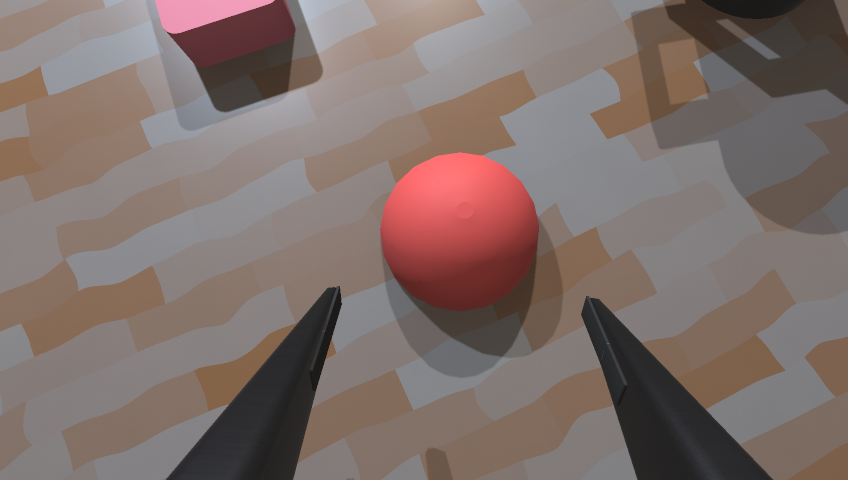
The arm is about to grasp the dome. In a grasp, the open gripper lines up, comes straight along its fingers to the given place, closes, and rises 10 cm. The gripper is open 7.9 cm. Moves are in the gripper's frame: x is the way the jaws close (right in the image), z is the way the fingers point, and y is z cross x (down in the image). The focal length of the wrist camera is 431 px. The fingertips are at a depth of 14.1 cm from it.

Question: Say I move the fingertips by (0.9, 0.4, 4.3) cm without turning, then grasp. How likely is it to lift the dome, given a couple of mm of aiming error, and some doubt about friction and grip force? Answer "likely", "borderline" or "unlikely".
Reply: borderline

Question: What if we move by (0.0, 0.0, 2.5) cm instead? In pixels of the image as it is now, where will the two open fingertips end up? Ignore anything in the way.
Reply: (354, 251) and (564, 260)

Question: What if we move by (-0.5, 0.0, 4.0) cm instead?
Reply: (348, 230) and (543, 238)

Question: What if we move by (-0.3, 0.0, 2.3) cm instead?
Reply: (344, 255) and (556, 263)

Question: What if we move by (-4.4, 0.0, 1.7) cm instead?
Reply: (229, 260) and (446, 269)

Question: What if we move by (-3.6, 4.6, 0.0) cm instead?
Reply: (258, 383) and (462, 392)

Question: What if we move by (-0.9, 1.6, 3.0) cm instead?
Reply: (337, 277) and (531, 285)
